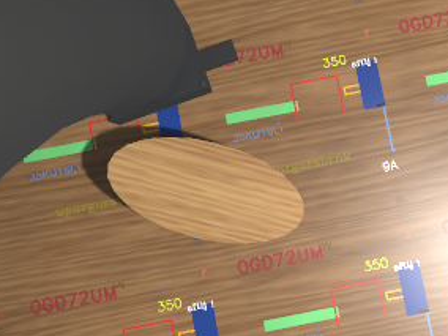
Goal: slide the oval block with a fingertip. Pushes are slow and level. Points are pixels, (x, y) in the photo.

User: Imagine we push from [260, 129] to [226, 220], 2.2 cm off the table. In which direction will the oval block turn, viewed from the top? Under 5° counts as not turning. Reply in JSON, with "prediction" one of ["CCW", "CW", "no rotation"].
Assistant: {"prediction": "CW"}
